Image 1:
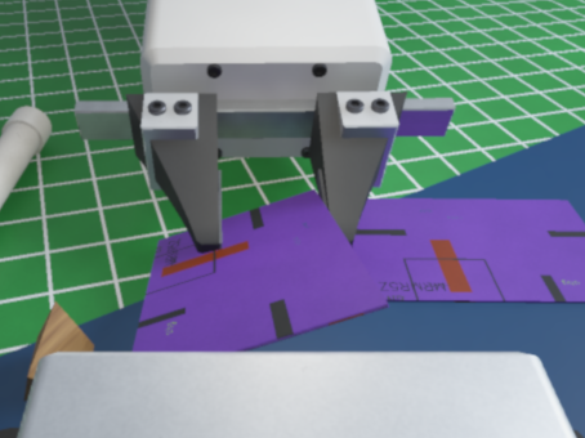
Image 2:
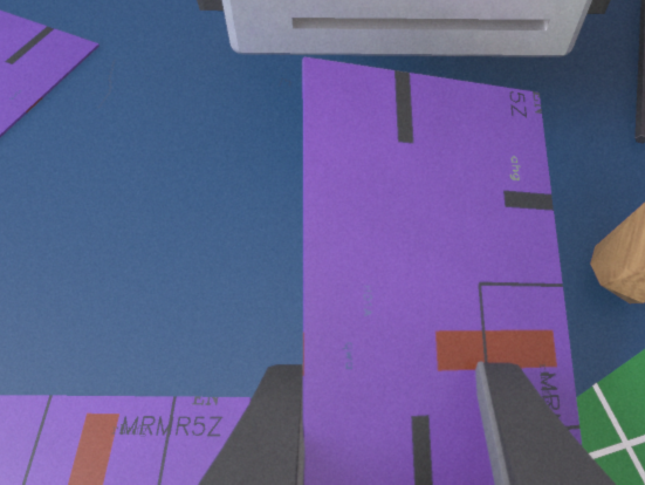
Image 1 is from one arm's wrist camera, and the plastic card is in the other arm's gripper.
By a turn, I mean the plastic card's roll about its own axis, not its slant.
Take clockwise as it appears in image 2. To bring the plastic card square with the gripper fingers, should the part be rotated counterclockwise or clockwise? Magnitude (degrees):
18° counterclockwise
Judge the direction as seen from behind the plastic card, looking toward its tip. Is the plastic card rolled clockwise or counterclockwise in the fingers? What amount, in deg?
18° clockwise
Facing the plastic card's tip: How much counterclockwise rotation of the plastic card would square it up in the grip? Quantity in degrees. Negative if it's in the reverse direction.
-18
